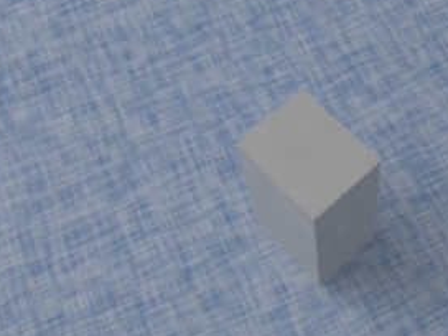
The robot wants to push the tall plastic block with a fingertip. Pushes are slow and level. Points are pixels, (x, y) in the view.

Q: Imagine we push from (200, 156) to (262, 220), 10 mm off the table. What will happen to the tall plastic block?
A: It slides, and turns counterclockwise by about 35° (seen from above).
